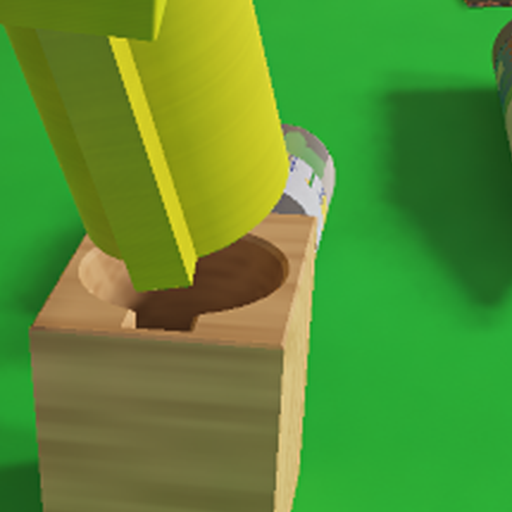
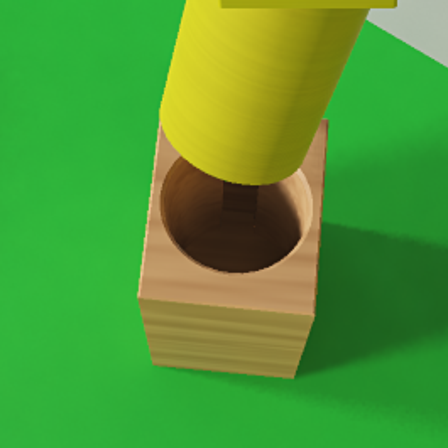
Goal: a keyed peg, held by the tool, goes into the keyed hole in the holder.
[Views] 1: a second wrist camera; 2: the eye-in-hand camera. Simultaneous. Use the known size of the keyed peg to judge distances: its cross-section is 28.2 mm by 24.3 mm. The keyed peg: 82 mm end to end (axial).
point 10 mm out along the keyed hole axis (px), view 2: [238, 176]
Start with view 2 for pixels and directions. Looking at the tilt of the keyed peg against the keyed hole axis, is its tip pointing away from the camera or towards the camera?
towards
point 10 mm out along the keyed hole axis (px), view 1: [183, 189]
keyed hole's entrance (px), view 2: [237, 204]
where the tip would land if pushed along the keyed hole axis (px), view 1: [184, 291]
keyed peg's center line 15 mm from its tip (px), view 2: [259, 55]
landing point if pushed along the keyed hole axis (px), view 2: [232, 167]
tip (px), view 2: [234, 131]
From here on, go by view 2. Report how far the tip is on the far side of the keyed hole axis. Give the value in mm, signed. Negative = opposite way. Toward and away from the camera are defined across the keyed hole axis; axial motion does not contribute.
6.8
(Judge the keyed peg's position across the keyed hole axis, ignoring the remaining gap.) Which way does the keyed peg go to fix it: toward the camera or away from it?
Toward the camera, 6.8 mm.
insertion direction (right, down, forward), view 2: [-0.11, 0.24, 0.97]
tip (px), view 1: [185, 194]
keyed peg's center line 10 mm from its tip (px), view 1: [162, 121]
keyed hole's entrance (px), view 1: [183, 267]
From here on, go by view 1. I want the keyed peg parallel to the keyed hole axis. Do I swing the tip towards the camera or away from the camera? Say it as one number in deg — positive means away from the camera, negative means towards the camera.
-16
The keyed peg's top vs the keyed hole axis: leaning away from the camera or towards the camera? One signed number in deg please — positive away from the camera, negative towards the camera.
-16
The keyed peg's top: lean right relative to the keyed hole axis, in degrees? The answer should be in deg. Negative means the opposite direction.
-15
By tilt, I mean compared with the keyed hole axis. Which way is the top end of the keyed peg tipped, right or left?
It's tipped left.
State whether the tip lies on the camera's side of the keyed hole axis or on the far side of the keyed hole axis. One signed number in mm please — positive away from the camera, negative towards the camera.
-6.9
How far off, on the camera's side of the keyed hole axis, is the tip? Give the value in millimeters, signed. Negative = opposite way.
6.9
